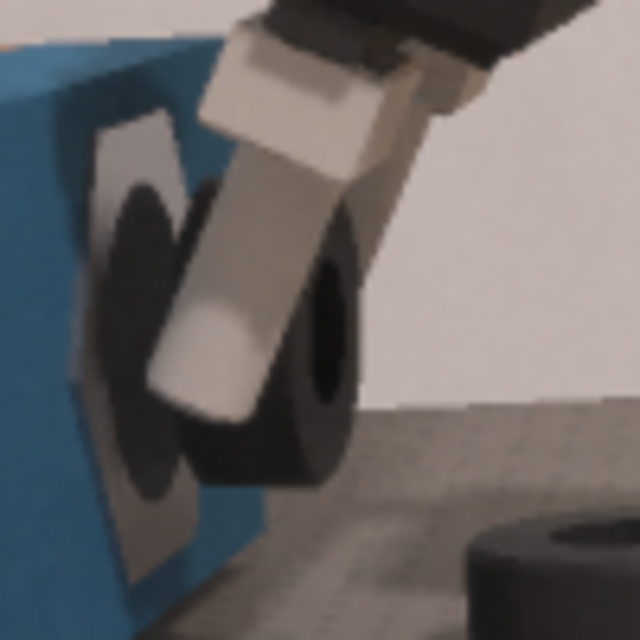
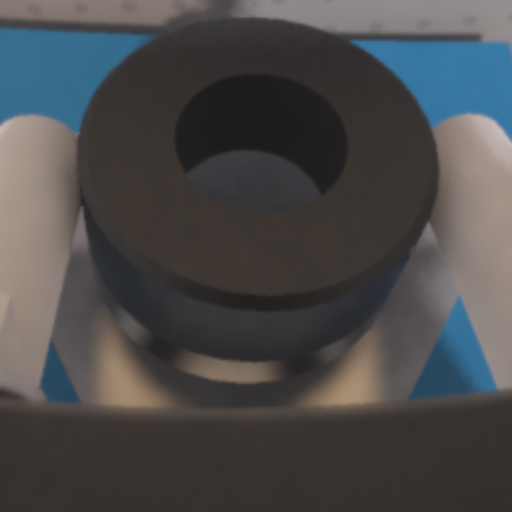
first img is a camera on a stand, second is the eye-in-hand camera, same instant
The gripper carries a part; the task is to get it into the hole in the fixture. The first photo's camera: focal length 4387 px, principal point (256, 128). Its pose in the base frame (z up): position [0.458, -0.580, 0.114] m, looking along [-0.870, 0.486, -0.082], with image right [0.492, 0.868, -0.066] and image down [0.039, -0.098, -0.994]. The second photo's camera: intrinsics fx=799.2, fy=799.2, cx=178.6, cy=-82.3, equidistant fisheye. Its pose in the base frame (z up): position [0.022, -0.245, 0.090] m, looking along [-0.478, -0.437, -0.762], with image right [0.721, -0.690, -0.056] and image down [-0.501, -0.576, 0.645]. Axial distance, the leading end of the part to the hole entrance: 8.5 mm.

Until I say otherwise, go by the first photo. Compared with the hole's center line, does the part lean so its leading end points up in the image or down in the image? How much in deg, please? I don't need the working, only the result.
3° up
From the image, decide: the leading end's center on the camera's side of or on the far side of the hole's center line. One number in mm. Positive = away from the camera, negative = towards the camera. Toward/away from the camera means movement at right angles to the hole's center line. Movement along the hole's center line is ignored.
-0.1
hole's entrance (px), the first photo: (149, 341)
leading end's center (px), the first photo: (212, 330)
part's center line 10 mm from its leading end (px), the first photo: (287, 331)
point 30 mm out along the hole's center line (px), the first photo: (375, 334)
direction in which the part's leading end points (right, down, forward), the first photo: [-0.96, 0.00, 0.26]
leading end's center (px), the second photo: (249, 211)
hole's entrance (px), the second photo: (246, 234)
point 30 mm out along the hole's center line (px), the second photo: (262, 101)
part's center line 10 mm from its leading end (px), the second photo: (257, 166)
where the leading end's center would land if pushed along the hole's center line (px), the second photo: (245, 242)
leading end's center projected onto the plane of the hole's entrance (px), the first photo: (148, 332)
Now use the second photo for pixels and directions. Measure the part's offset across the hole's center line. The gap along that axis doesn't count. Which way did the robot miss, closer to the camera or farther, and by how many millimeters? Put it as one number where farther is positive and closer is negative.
-1.2 mm
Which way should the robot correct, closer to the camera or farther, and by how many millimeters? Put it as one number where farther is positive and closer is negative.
+1.2 mm
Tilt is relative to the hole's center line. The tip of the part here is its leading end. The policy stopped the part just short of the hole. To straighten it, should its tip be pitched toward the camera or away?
Its tip should be pitched away from the camera.
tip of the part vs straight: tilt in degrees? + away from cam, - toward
-3°
